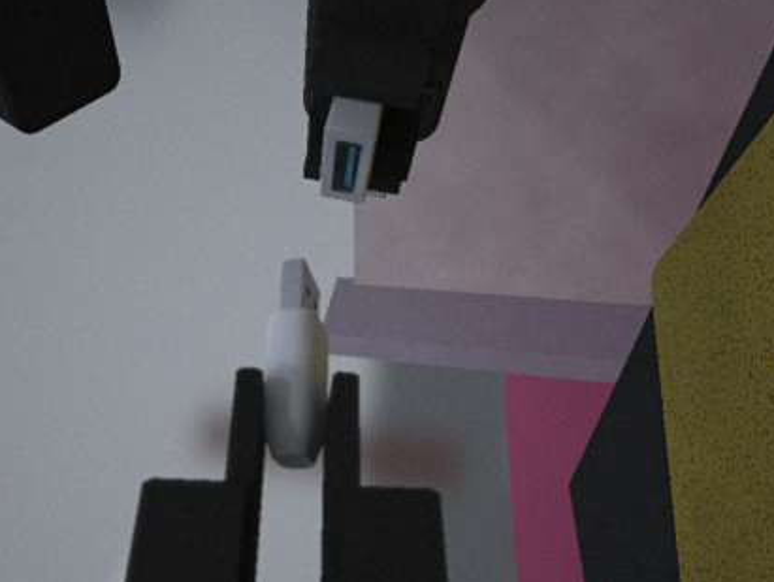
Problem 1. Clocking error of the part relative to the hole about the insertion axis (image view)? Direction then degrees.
CCW 19 deg
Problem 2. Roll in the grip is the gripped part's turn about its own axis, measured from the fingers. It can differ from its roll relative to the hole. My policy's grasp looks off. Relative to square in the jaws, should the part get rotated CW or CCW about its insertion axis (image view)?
CW
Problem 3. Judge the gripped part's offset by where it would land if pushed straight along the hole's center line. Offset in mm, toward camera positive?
-10.6 mm
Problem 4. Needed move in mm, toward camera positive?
10.6 mm
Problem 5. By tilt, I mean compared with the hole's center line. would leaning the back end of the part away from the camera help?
no
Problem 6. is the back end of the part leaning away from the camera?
yes
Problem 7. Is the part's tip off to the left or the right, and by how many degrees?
The left, 10°
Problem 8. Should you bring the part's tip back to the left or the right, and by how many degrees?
The right, 10°
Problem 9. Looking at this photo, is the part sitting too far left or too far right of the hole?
It's sitting too far left.
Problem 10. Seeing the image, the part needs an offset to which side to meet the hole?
The right
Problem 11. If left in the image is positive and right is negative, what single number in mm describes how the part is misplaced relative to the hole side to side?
+3.2 mm
